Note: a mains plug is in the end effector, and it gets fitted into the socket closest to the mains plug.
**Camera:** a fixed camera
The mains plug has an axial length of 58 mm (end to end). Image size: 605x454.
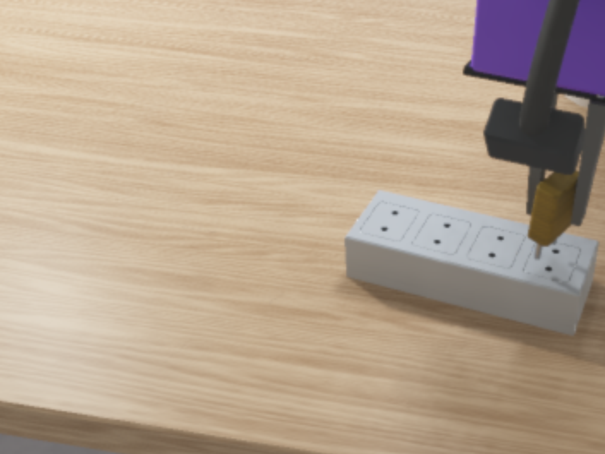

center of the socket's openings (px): x=552, y=260
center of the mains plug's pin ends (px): x=545, y=250
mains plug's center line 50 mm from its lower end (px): x=558, y=190
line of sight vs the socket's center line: 51°
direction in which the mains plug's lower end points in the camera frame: [-0.08, 0.75, 0.66]
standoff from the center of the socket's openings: 0.009 m
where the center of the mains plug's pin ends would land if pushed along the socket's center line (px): x=543, y=261
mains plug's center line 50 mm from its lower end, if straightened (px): x=552, y=186
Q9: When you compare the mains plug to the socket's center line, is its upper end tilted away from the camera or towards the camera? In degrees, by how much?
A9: towards, 4°
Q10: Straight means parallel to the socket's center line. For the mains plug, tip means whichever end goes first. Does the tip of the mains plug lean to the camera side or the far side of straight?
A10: It leans to the far side, by 4°.
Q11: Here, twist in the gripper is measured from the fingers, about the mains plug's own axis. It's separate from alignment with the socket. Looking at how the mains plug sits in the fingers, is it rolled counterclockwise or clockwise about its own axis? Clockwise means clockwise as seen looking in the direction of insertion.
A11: clockwise
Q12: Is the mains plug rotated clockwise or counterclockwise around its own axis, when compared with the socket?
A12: clockwise
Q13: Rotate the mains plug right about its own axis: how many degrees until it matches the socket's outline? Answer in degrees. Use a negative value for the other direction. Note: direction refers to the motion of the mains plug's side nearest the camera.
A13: +18
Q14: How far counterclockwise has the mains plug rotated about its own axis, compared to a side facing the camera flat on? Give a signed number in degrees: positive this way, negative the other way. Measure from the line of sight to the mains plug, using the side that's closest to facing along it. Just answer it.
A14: -25
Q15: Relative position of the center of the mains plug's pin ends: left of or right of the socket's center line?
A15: left
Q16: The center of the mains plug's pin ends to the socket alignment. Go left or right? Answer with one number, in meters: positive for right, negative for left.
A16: +0.005
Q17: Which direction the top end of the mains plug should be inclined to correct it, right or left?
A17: It should be inclined to the left.
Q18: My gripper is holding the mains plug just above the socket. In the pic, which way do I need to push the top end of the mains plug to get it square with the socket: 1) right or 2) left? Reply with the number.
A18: 2
